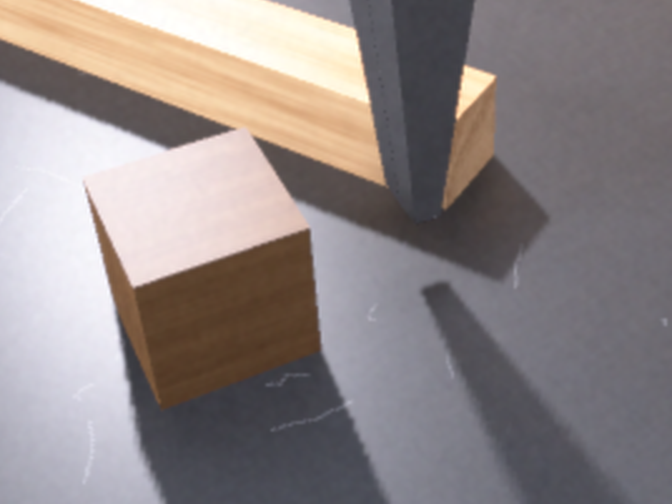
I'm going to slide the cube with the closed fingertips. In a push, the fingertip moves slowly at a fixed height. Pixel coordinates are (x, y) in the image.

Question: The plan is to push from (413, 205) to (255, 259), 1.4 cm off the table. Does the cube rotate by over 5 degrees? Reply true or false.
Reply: false
